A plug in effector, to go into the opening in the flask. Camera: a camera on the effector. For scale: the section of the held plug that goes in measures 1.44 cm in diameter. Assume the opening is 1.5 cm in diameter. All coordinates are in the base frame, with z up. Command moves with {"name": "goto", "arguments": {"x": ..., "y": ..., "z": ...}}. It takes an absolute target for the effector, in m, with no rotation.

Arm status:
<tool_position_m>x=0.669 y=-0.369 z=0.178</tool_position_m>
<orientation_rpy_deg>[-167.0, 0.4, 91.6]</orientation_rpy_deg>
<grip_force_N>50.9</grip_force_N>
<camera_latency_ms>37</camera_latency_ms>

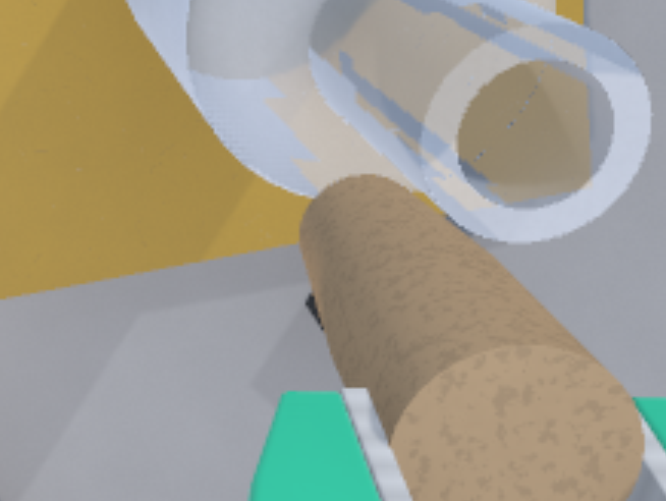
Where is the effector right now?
x=0.669 y=-0.369 z=0.178
